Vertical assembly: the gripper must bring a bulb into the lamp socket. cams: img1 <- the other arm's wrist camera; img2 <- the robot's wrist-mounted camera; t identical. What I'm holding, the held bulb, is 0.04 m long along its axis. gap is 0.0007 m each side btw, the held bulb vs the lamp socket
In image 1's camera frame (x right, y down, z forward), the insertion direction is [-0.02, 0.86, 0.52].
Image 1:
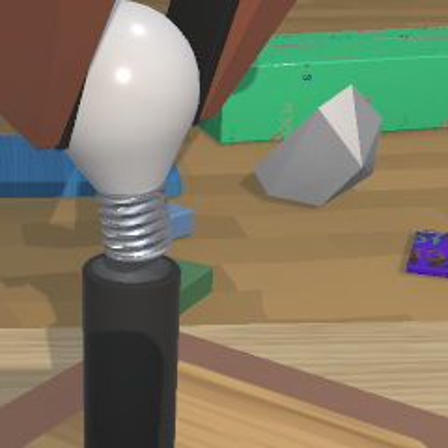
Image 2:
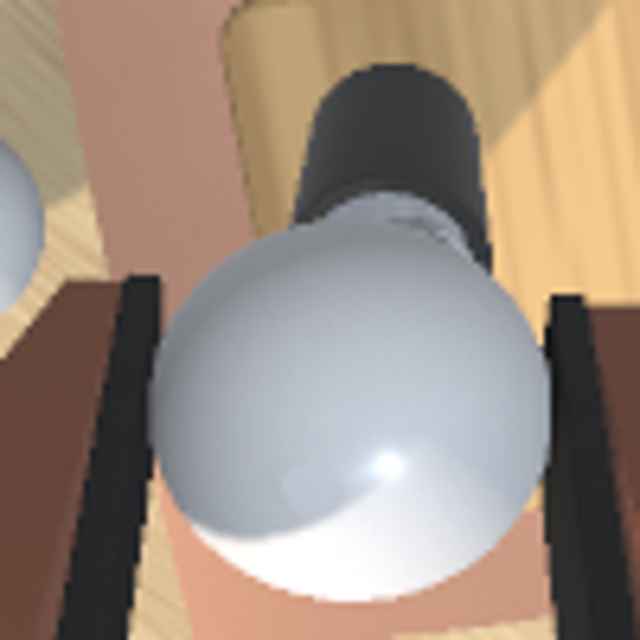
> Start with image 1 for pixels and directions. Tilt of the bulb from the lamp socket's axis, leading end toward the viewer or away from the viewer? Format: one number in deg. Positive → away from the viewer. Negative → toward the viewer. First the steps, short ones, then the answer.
Leading end at (138, 248)
30 mm back along its center line: (115, 68)
If it were straight, that would be at (141, 64)
The difference has a component of 2.1 px toward the viewer
At about 1.49 px/mm, that's 2.1 / 1.49 = 1.4 mm
Its rear end leans asin(1.4 / 30) = 3° that way, so its leading end points away from the viewer
=> 3

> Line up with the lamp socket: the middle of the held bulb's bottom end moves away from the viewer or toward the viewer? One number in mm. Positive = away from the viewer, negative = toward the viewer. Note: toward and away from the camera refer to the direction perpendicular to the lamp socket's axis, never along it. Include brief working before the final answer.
Image 1: leading end at (138, 248), lamp socket at (131, 267)
Image 2: leading end at (407, 283), lamp socket at (387, 269)
Let g be the gap along the axis, d the offset away from image 1's camera, and s the offset to the right in image 1
s ≈ 1.1 mm
In image 1 it looks 3.1 mm out along the axis: 0.93 g + 0.38 d = 3.1
In image 2 it looks 1.0 mm out along the axis: 0.37 g - 0.69 d + 0.63 s = 1.0
Solving: g = 2.9 mm, d = 1.1 mm
=> -1.1

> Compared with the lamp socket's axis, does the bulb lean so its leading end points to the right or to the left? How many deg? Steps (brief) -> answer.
Leading end at (138, 248)
30 mm back along its center line: (115, 68)
If it were straight, that would be at (141, 64)
The difference has a component of 25.9 px to the left
At about 6.49 px/mm, that's 25.9 / 6.49 = 4.0 mm
Its rear end leans asin(4.0 / 30) = 8° that way, so its leading end points to the right
=> 8 degrees right

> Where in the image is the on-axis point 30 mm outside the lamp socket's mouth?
(134, 85)

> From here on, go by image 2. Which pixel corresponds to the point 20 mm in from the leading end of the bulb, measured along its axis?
(367, 372)

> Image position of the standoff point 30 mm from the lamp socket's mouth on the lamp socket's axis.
(380, 434)

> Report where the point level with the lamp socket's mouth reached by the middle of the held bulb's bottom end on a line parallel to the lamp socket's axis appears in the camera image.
(407, 269)

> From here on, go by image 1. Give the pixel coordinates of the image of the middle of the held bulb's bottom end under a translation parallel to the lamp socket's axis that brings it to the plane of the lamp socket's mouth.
(138, 264)

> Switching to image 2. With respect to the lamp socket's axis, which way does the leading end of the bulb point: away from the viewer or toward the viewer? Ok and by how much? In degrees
3 degrees away

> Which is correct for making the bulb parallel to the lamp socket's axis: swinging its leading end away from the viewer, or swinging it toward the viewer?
toward
